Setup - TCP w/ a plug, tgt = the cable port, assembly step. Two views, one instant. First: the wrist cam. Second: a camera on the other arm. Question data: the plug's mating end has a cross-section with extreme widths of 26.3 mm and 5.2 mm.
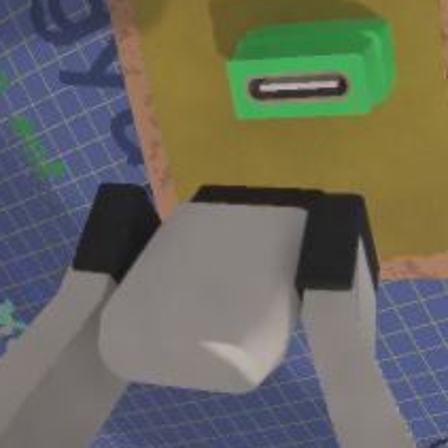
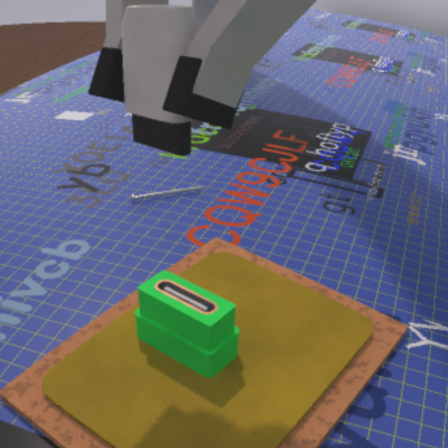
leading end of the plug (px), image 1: [262, 198]
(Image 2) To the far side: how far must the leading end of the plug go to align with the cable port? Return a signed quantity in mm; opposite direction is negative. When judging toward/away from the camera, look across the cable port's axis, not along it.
-7.8
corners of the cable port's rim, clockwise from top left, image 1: [246, 79], [344, 73], [348, 95], [250, 100]
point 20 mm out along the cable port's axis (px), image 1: [271, 118]
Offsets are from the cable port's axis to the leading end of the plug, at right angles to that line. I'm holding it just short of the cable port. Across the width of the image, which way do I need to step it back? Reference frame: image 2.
To the right.
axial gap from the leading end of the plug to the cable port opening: 58.4 mm
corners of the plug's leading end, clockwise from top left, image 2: [130, 141], [142, 137], [194, 152], [182, 157]
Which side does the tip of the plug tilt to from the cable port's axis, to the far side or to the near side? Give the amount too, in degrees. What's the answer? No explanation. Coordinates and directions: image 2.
3 degrees to the near side
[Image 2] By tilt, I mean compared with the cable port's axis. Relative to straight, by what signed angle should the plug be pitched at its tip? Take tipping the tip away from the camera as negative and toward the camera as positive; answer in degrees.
-3°
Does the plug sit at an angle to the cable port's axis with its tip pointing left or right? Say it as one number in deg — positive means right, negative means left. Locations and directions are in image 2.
2
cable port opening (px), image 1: [296, 87]
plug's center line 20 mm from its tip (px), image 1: [231, 256]
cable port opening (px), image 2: [185, 296]
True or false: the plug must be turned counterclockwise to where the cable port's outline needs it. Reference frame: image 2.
True
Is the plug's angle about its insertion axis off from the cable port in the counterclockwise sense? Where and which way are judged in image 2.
No.
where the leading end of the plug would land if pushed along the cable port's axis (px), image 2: [164, 284]
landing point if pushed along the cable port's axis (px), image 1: [338, 86]
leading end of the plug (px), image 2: [161, 146]
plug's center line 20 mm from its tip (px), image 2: [159, 89]
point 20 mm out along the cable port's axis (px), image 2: [185, 252]
